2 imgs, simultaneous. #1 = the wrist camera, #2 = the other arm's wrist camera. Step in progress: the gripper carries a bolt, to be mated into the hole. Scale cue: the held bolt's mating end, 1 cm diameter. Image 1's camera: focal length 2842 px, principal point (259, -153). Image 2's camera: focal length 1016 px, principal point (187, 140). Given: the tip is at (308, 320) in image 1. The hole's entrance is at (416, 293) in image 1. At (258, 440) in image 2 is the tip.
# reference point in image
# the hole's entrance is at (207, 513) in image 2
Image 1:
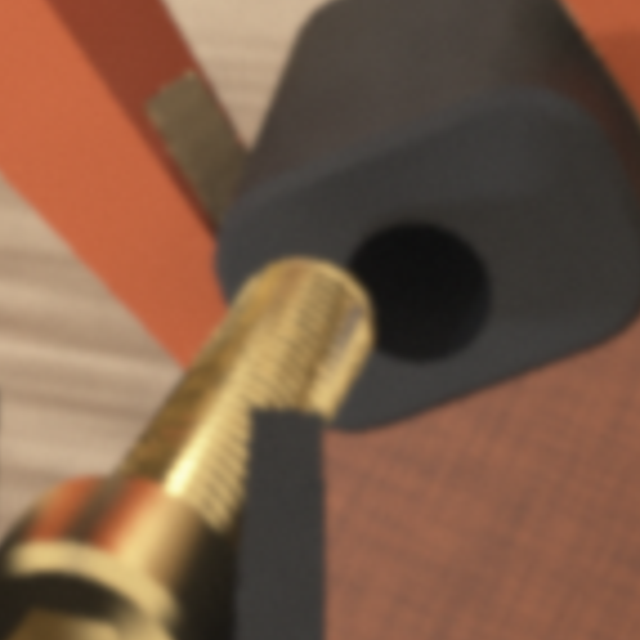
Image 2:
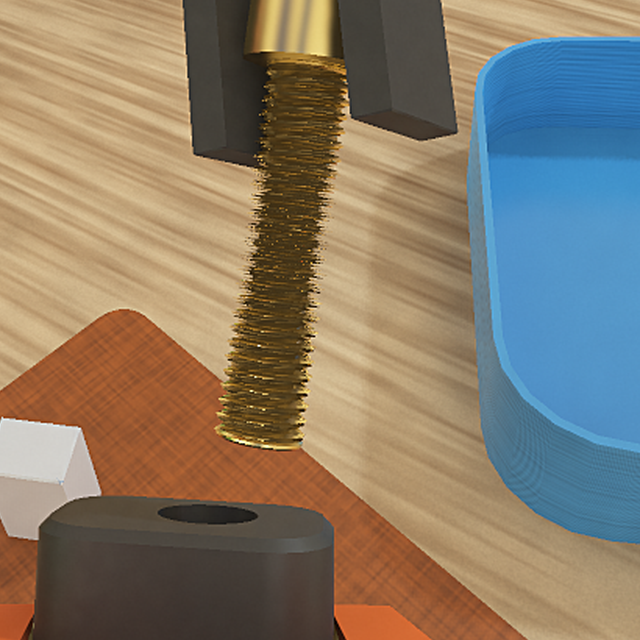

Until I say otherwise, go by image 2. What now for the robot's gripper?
Tilt the bolt's rear end 7° left and 4° away from the camera, pivoting on its tip. Move the bolt 5 mm left and 5 mm away from the camera. Then slide it straight in.
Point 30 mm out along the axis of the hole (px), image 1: (379, 475)
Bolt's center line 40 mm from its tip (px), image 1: (133, 584)
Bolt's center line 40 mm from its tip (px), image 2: (308, 81)
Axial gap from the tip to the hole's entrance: 9 mm
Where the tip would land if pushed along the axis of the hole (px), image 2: (256, 524)
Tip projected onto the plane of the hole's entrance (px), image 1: (322, 273)
